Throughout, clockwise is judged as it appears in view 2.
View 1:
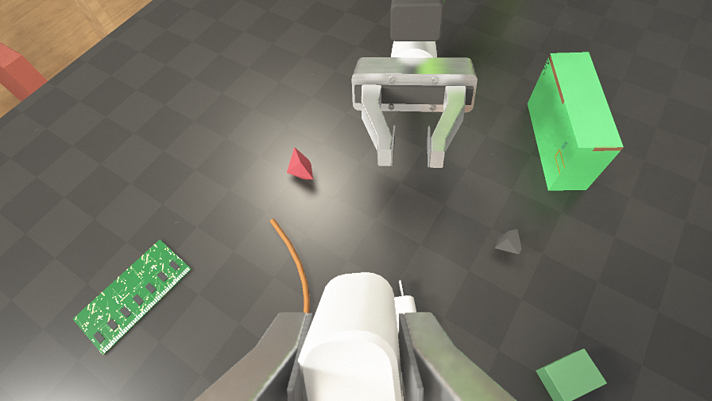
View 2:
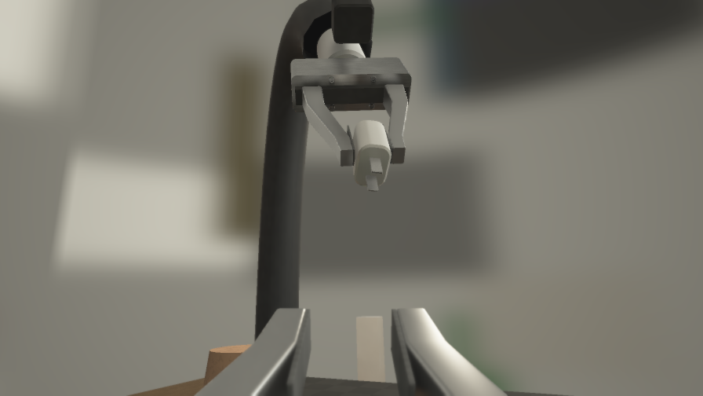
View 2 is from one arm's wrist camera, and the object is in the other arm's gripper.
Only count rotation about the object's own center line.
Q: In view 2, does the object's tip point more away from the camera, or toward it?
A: Toward
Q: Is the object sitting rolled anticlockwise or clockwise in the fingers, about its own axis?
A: Clockwise
